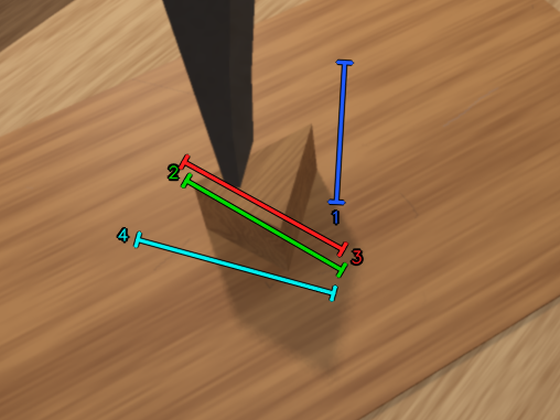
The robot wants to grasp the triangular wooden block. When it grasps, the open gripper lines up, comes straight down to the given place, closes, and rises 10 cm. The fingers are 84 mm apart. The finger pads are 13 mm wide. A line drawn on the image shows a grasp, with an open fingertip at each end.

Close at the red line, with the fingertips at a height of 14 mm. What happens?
It's held firmly, and lifts cleanly.
